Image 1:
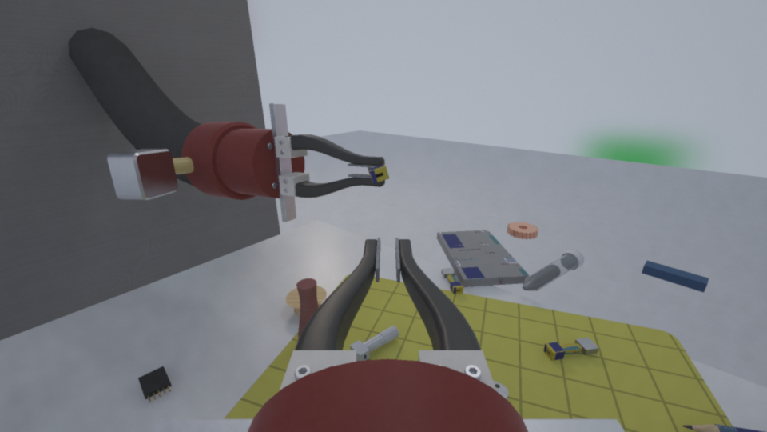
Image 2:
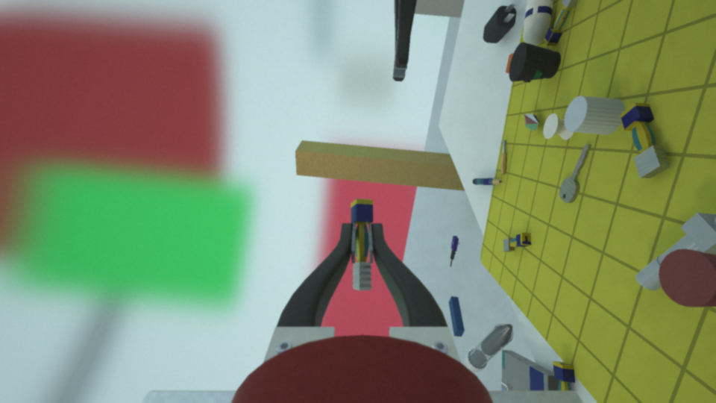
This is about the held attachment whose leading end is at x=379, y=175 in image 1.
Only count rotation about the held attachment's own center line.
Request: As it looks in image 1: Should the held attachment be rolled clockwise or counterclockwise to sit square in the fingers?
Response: clockwise
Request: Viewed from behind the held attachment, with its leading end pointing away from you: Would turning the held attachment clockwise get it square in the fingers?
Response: no
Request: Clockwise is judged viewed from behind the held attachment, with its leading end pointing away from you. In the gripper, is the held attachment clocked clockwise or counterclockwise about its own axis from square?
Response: clockwise
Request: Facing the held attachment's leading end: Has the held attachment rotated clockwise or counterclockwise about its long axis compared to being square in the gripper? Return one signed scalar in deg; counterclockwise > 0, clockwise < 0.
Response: 16
